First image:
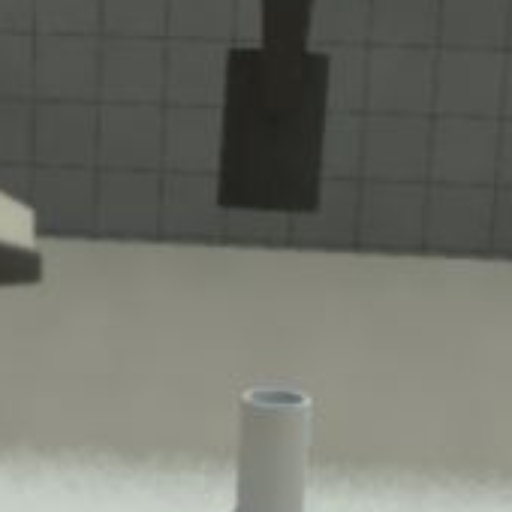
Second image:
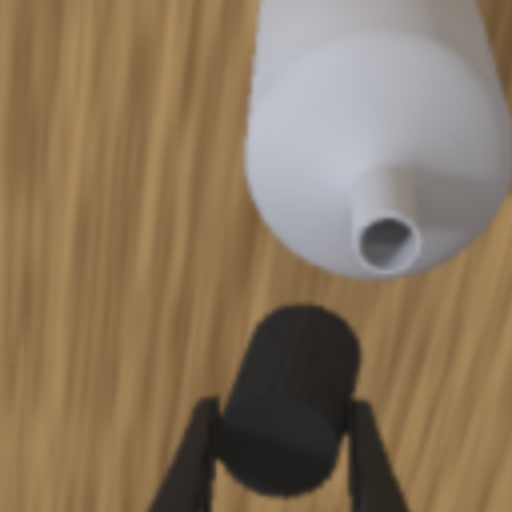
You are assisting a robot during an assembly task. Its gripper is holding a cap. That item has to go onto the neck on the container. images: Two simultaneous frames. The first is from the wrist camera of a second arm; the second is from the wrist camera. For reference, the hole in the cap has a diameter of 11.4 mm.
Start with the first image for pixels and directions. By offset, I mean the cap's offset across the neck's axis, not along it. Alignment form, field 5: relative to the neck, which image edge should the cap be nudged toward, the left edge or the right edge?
Right edge

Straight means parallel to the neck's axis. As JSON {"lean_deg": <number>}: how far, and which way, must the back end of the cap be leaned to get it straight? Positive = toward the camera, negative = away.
{"lean_deg": 8}

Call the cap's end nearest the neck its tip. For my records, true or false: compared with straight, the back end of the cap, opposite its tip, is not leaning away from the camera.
False

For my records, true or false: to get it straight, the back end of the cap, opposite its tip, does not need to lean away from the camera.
True

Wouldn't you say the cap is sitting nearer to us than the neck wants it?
No
